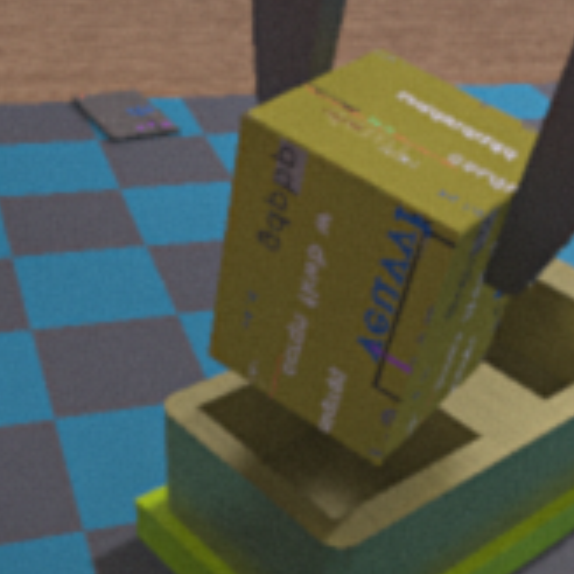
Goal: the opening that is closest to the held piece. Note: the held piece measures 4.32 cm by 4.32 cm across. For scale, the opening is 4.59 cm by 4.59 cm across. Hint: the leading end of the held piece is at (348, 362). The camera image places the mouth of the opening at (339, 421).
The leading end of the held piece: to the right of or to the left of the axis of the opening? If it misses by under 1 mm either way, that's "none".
none
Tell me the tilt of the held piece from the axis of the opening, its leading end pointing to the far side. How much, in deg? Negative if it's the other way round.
6
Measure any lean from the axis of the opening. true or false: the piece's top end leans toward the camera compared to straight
true
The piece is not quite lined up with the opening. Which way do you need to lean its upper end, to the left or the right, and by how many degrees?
To the left, 7°
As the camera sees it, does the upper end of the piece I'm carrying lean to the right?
Yes
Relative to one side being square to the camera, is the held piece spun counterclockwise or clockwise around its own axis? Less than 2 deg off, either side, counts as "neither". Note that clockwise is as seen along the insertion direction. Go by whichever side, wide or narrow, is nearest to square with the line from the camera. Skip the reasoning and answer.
Clockwise
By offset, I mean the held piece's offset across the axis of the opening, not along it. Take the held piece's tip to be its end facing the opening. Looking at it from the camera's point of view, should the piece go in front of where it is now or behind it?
front
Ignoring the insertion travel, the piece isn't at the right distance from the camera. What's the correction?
Bring it closer to the camera.
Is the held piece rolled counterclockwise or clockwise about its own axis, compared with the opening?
Counterclockwise
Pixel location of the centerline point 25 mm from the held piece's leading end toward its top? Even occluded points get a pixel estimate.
(376, 265)
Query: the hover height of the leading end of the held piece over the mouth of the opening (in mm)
14.2 mm
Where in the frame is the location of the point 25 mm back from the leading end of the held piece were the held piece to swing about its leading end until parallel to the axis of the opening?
(362, 256)
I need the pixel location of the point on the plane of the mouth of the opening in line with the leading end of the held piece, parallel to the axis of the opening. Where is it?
(340, 415)
